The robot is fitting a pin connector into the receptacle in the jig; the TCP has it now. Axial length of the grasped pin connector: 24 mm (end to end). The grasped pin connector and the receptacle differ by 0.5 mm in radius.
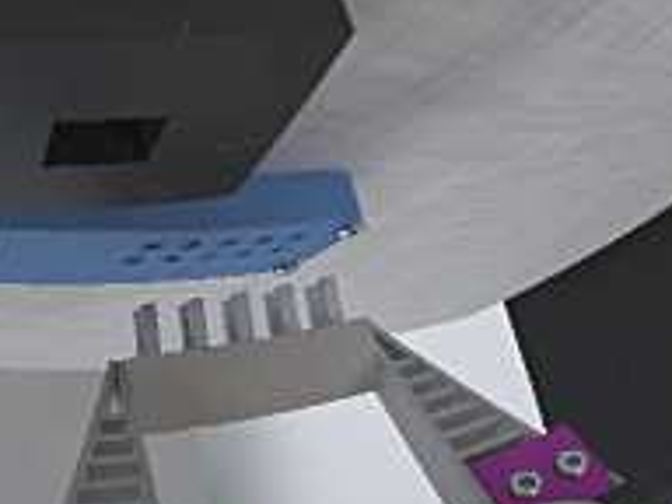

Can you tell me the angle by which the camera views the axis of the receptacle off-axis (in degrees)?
75
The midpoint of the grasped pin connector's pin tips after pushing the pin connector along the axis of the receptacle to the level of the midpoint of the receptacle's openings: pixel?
(222,239)
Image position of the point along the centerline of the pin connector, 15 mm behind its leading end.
(245,373)
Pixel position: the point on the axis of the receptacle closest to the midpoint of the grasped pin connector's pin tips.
(230,304)
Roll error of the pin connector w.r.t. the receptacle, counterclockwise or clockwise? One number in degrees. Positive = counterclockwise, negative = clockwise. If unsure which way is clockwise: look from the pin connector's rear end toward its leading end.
17
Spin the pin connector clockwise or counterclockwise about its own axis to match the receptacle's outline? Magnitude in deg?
17 deg clockwise
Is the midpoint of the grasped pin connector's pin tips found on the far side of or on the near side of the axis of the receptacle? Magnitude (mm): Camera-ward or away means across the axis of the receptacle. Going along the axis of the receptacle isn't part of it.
Unclear from this view: probably between 12.0 mm to the near side and 0.0 mm. I'd look again from closer, or from another side.
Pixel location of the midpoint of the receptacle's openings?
(219,250)
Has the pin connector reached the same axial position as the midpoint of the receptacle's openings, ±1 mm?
No
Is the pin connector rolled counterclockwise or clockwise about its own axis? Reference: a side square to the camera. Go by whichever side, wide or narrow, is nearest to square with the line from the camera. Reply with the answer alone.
Clockwise
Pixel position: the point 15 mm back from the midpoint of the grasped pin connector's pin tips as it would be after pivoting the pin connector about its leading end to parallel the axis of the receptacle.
(249,372)
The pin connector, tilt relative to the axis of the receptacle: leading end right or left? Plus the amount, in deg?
3 deg right
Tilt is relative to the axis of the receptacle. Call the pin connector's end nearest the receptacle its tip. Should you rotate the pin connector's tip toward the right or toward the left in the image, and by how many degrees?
Toward the left, 3°
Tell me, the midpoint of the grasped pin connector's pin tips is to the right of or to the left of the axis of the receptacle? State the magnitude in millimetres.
0.8 mm right
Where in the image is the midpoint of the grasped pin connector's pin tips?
(234,296)
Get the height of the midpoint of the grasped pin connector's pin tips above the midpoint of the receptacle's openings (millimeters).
11.6
